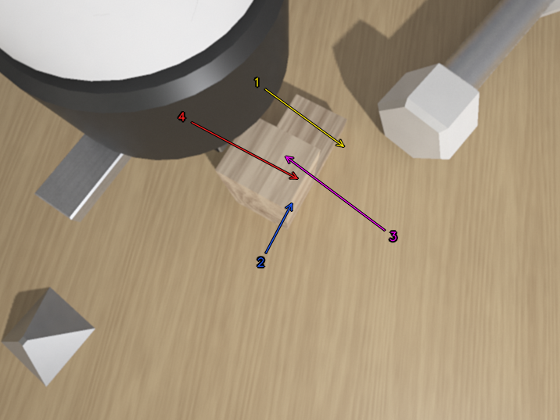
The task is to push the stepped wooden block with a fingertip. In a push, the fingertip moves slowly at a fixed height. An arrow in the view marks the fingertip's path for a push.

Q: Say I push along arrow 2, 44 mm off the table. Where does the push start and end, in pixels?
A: From (265, 252) to (291, 203)

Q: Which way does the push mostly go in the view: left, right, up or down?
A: up

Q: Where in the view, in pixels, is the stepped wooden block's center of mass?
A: (280, 169)

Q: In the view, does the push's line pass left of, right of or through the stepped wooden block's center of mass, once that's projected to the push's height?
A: Right of it

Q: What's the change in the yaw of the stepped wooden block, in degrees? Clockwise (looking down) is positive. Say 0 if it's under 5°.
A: -10
